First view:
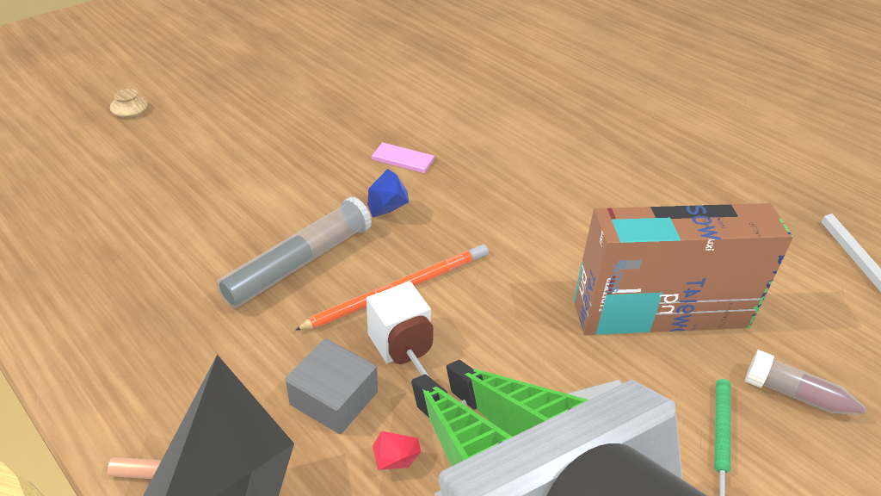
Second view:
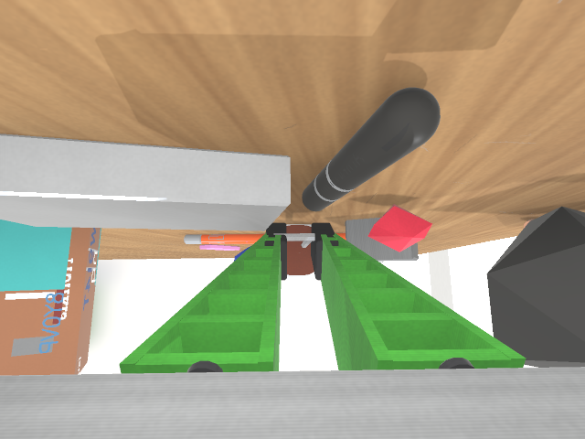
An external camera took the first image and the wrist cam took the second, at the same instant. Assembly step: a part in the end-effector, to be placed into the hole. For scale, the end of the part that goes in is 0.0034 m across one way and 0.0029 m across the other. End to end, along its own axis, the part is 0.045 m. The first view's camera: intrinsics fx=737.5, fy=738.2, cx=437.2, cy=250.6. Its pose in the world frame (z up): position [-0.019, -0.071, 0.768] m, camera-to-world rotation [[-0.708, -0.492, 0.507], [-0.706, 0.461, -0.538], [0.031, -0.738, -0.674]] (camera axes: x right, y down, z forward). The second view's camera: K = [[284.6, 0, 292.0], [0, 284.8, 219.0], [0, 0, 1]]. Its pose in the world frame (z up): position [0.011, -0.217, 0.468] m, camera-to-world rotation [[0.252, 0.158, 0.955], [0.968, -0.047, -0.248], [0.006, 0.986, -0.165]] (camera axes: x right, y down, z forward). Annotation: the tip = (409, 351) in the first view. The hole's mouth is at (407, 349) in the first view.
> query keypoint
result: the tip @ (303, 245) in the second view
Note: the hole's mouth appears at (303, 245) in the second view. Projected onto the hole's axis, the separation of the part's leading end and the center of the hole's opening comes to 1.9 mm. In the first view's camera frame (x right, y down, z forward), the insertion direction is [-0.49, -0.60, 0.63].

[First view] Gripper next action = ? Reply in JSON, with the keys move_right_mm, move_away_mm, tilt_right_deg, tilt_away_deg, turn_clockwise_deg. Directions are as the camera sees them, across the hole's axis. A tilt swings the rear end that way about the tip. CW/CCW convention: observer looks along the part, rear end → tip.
{"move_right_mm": 0.0, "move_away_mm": 0.1, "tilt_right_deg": 0, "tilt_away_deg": 0, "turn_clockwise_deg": 0}
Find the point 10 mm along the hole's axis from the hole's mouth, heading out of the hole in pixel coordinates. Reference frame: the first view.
(415, 361)
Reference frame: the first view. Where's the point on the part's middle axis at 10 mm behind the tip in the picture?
(417, 364)
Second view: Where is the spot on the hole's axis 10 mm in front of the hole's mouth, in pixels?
(304, 243)
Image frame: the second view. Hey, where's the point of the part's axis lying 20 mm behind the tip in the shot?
(306, 242)
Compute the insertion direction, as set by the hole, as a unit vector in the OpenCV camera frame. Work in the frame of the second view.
[-0.02, 0.16, 0.99]
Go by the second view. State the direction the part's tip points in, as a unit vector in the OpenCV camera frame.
[-0.02, 0.16, 0.99]
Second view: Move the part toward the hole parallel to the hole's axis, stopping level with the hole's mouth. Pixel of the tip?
(303, 245)
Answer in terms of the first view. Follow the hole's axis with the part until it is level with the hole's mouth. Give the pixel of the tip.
(407, 348)
